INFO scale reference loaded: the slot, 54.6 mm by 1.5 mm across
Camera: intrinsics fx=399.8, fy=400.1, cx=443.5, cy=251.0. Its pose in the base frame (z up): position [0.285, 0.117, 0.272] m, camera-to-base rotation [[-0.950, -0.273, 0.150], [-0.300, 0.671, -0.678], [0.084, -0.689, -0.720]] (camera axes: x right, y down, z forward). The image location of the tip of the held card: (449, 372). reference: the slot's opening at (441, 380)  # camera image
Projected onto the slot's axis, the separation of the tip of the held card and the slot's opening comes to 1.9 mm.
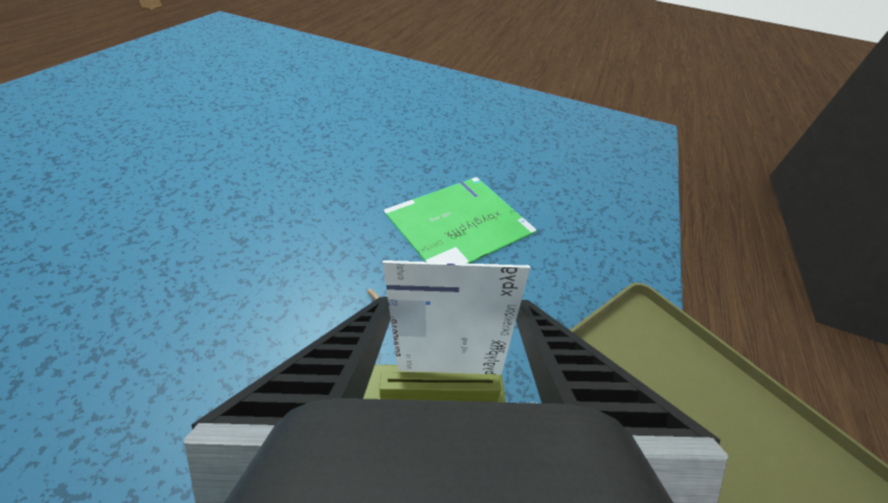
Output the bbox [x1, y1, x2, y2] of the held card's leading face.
[400, 369, 498, 374]
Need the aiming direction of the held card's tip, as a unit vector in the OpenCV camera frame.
[-0.02, 0.68, 0.73]
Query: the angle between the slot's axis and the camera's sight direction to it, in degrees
26°
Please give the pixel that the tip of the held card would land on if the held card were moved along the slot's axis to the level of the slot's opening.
(449, 373)
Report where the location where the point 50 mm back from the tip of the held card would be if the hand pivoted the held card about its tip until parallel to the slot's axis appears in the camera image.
(460, 317)
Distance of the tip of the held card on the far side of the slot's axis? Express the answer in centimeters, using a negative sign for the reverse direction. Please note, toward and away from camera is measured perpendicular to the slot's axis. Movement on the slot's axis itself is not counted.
0.47
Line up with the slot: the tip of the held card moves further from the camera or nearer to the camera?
Nearer
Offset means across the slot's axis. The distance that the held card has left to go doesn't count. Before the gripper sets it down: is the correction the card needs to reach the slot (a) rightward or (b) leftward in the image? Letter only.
b
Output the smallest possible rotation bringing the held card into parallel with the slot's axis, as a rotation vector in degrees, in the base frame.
[2, -3, 0]
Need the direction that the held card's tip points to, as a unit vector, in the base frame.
[-0.06, -0.03, -1.00]
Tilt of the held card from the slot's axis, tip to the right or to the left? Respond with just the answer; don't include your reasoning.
Right
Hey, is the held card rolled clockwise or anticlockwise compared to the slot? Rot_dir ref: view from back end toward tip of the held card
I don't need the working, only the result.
Clockwise
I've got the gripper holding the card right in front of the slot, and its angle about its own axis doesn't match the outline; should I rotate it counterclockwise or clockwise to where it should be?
Rotate it 4° counterclockwise.
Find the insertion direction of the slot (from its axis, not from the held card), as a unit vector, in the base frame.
[0.00, 0.00, -1.00]
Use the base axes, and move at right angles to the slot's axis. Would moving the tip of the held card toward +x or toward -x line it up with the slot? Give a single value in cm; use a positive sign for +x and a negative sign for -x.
0.29
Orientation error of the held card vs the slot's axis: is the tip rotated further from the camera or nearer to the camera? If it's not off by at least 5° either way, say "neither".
neither
